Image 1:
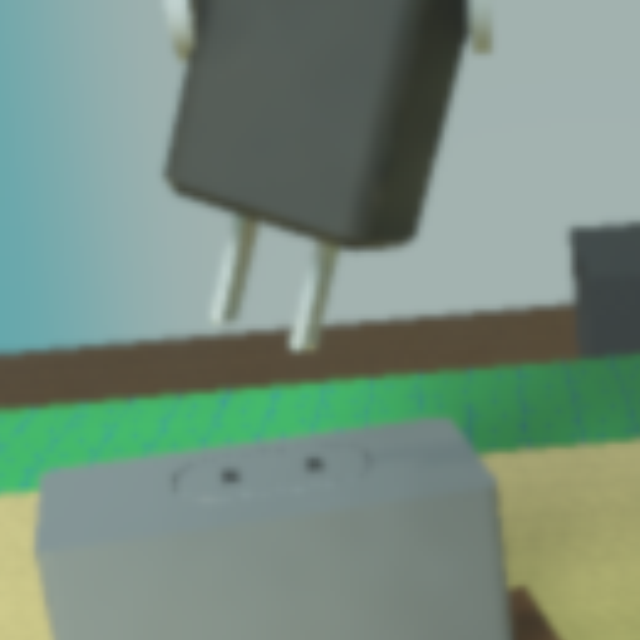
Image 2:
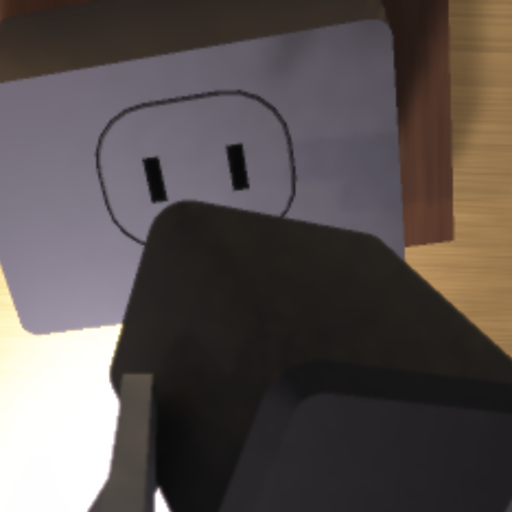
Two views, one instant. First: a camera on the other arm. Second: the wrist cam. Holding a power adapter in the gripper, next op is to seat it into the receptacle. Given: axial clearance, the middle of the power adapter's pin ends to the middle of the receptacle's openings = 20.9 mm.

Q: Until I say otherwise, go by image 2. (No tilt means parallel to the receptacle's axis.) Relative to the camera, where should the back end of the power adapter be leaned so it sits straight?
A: Away from the camera
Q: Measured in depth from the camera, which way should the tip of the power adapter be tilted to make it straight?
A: Toward the camera
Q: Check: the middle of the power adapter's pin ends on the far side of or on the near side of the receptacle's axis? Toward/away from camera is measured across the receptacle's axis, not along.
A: far side
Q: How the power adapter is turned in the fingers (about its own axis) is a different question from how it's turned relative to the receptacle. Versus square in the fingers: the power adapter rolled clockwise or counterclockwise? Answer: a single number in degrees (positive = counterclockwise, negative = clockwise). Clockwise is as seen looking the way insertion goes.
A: -18
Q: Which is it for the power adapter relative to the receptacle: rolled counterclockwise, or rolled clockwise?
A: clockwise
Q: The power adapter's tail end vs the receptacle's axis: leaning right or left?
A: right
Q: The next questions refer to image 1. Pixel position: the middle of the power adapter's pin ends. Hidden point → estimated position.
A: (263, 335)
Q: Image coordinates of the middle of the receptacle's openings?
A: (272, 470)
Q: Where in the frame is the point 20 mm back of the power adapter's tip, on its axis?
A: (295, 199)
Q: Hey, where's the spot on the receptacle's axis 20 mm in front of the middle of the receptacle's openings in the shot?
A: (253, 339)
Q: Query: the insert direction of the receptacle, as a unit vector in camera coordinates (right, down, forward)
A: [0.07, 0.92, 0.37]
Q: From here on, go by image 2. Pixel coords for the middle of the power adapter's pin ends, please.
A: (201, 253)
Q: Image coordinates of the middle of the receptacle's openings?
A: (196, 173)
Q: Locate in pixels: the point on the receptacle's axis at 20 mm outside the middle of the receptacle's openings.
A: (188, 236)
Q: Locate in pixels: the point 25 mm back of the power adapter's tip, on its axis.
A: (268, 343)
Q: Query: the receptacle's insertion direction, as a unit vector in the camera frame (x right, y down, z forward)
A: [0.05, -0.63, 0.78]
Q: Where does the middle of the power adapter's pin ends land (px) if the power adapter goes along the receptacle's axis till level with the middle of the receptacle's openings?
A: (207, 186)
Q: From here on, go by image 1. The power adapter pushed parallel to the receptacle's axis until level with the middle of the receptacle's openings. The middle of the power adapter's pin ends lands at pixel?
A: (283, 473)
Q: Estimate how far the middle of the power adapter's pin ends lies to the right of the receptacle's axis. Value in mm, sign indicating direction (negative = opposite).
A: +1
